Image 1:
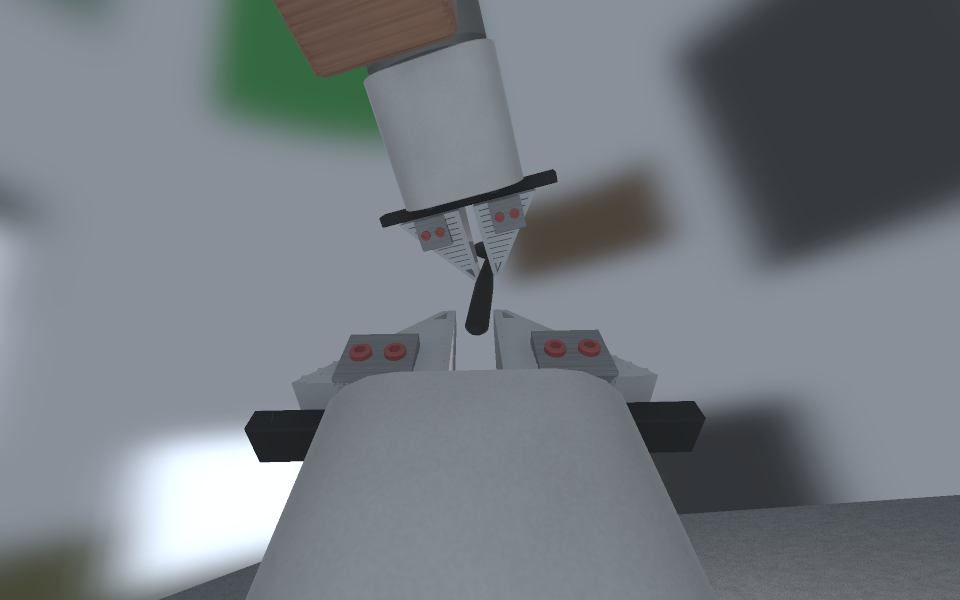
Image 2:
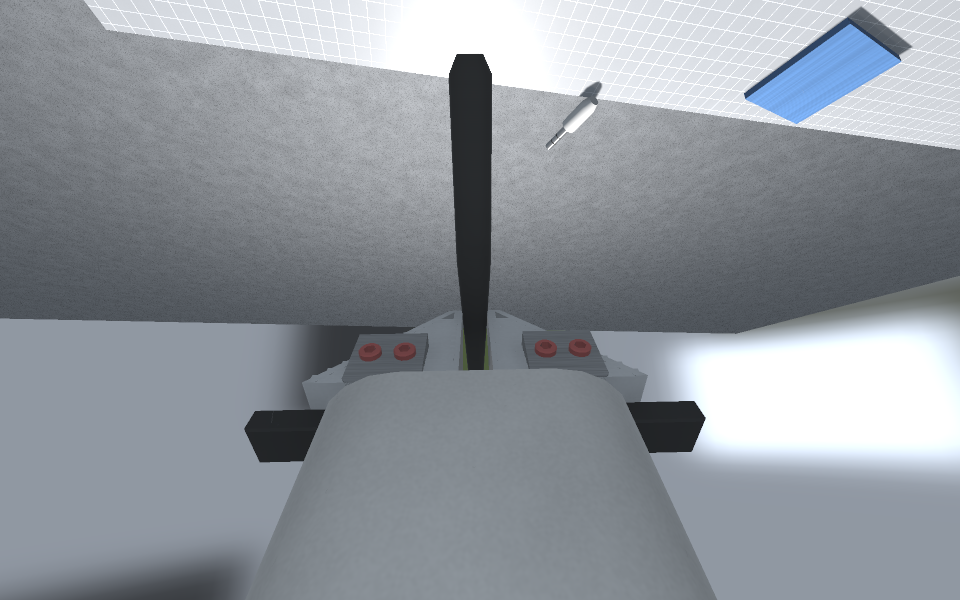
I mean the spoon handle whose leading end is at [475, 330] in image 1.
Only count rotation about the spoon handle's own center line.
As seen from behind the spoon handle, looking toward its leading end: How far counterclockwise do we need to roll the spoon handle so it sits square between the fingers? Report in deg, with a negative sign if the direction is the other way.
-18
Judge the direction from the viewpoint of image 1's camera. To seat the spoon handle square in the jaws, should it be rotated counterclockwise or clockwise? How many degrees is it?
counterclockwise, 18 deg
